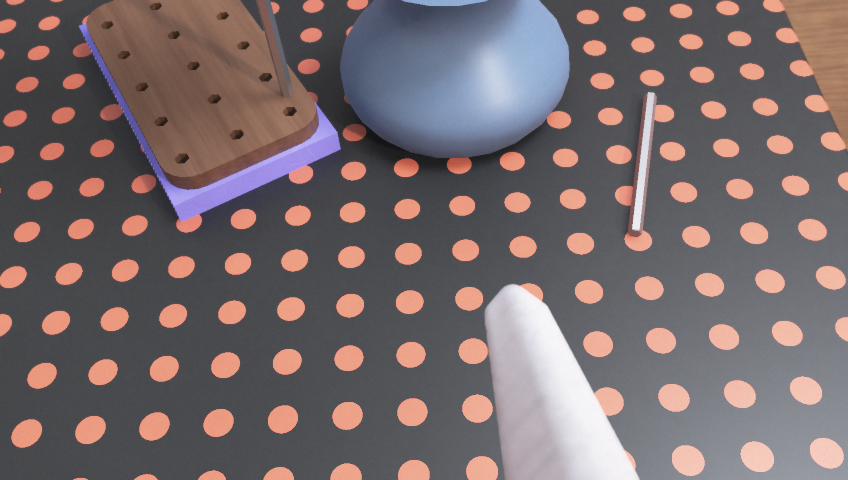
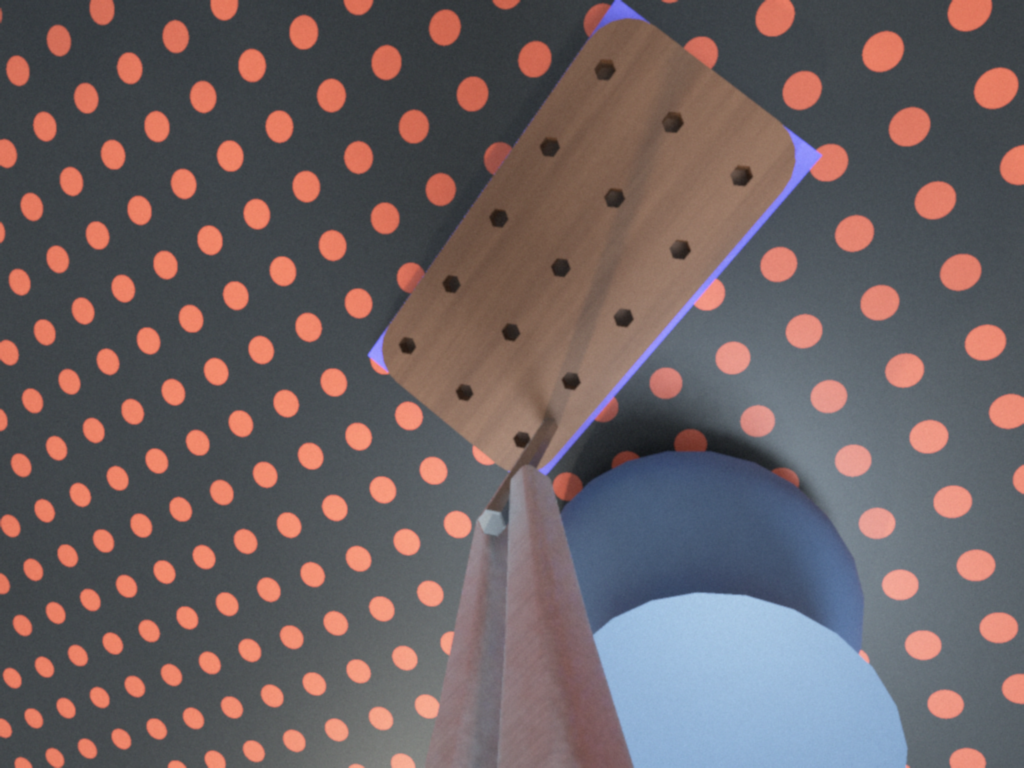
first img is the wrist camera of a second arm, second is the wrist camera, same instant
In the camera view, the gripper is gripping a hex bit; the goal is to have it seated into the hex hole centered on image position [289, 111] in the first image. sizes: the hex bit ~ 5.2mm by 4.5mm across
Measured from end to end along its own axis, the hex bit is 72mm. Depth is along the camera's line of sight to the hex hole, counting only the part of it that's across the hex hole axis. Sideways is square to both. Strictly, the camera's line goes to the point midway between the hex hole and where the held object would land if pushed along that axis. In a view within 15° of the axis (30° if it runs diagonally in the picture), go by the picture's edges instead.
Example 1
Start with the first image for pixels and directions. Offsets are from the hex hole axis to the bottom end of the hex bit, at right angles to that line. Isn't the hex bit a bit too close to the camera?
No

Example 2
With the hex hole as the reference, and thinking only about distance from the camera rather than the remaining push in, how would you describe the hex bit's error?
Further from the camera than the target
